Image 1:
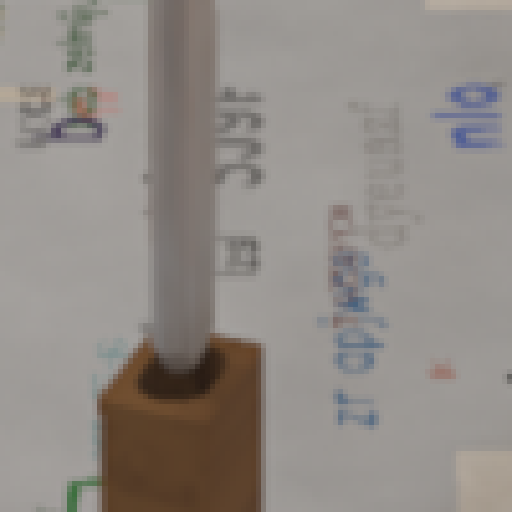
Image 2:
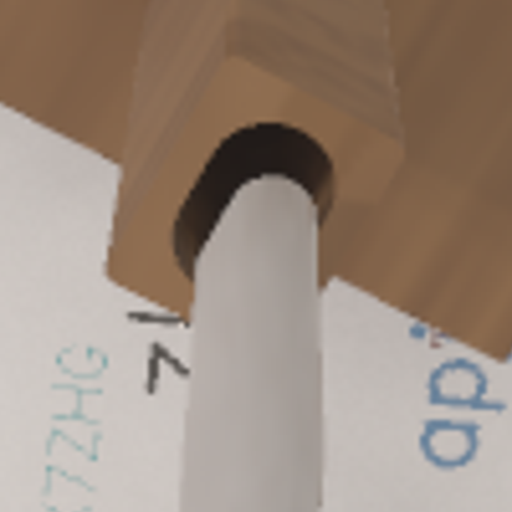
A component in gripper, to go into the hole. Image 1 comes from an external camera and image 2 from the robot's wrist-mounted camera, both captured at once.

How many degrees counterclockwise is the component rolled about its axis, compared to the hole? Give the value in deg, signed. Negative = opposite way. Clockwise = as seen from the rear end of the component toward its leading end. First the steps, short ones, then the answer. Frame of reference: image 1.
Across its leading end, its midline runs from [169, 355] to [197, 361]
Matched to the hole, that would run from [169, 355] to [197, 361]
So it's rolled about 0°
Answer: 0
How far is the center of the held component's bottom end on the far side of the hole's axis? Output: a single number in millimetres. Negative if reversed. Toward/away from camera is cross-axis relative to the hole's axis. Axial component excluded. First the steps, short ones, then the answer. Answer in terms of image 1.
Image 1: leading end at [183, 358], hole at [182, 372]
Image 2: leading end at [255, 226], hole at [253, 212]
Let g be the gap along the axis, d the offset away from image 1's camera, and s the offset to the right in image 1
s ≈ 0.2 mm
In image 1 it looks 1.7 mm out along the axis: 0.85 g + 0.53 d = 1.7
In image 2 it looks 1.0 mm out along the axis: 0.34 g - 0.94 d + 0.07 s = 1.0
Solving: g = 2.2 mm, d = -0.3 mm
Answer: -0.3
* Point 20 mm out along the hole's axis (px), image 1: [181, 233]
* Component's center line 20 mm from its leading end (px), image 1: [183, 219]
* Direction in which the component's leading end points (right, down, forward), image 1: [0.03, 0.73, 0.68]
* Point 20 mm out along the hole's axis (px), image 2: [251, 313]
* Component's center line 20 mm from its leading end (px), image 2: [254, 329]
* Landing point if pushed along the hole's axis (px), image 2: [256, 215]
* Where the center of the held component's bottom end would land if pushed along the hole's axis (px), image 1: [183, 373]
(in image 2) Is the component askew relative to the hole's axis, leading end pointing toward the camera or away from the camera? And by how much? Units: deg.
0 degrees
